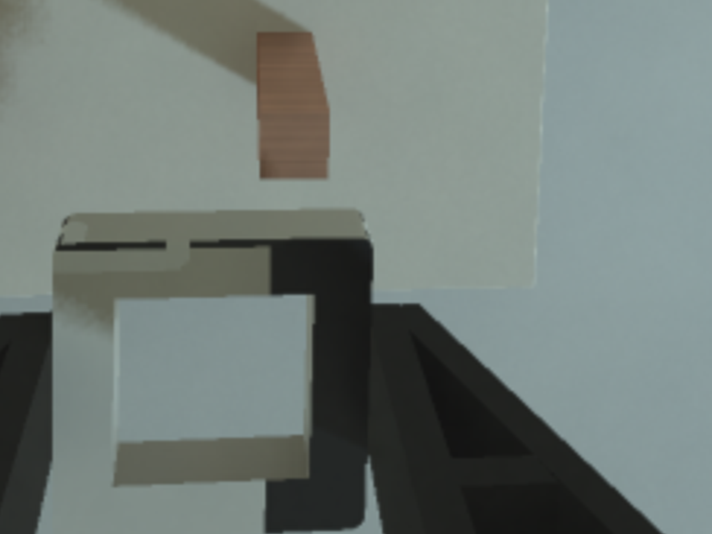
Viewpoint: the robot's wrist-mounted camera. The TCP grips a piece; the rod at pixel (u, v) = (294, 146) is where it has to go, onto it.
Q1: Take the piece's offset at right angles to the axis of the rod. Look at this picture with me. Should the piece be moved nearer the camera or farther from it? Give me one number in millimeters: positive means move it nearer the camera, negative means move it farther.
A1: +13.8 mm
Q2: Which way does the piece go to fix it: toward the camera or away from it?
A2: Toward the camera, 13.8 mm.
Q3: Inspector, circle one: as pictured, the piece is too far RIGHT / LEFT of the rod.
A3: Left
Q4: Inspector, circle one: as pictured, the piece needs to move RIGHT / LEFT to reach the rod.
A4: Right
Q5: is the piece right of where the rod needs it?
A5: no
